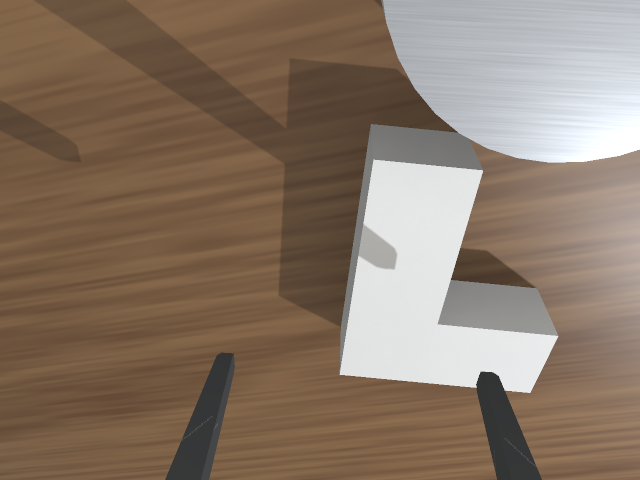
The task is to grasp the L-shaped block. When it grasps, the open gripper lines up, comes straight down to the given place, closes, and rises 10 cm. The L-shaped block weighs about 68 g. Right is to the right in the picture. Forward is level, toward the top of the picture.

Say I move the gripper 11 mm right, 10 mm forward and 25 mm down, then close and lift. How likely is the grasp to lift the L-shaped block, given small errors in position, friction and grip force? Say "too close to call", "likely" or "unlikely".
too close to call
